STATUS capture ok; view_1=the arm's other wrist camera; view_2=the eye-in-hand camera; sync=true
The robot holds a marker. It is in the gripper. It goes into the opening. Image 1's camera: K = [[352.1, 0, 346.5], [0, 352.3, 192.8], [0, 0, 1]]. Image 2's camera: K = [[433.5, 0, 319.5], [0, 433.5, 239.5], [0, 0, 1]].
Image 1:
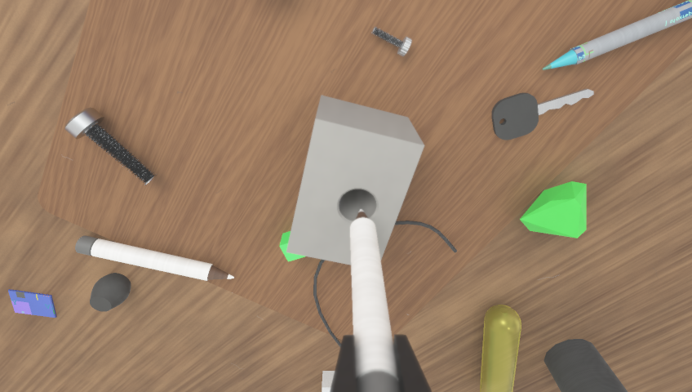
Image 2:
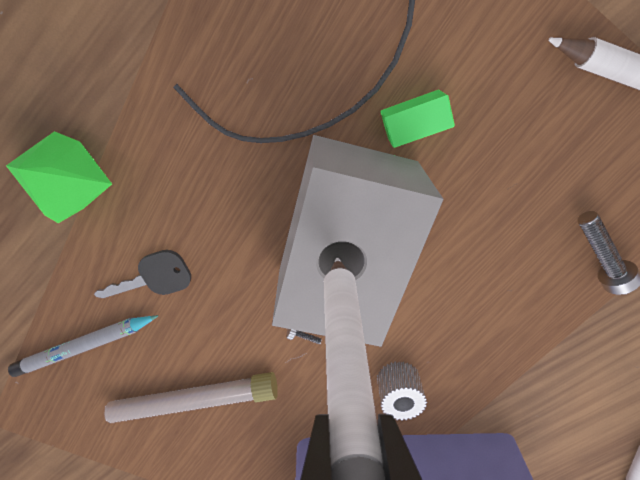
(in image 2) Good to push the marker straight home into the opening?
Yes. It's lined up and straight, so slide it straight in.

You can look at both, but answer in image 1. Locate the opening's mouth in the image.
[357, 206]

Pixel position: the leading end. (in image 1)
[361, 210]

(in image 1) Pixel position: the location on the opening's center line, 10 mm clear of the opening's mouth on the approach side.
[358, 216]

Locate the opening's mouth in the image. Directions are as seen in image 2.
[341, 262]

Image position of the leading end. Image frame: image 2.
[337, 259]

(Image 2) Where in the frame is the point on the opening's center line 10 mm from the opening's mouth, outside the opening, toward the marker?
[342, 275]

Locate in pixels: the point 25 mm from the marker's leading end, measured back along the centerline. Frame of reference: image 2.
[340, 293]

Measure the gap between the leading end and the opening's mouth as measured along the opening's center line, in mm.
0.2

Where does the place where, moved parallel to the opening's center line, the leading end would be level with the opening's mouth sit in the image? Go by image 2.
[337, 259]

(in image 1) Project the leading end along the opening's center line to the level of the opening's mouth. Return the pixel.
[361, 209]
